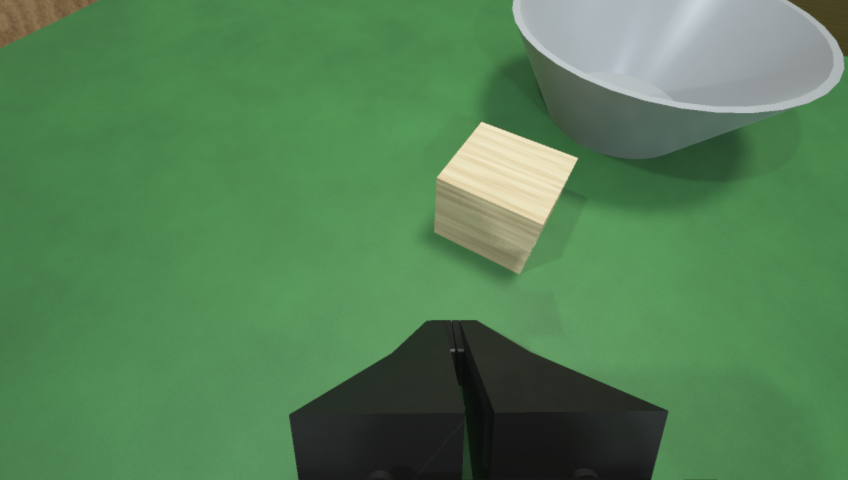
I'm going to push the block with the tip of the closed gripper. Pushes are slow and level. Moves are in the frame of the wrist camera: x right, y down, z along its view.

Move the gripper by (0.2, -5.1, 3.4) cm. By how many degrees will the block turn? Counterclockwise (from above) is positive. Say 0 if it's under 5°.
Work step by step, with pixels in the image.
The push goes from (450, 336) to (449, 197).
In the image, it goes mostly up.
The center of mass is at (500, 198). Projected to the push's height, it's at (497, 208).
The push's line passes left of the center of mass.
Pushing up, left of the center of mass, turns it clockwise.
Answer: -29
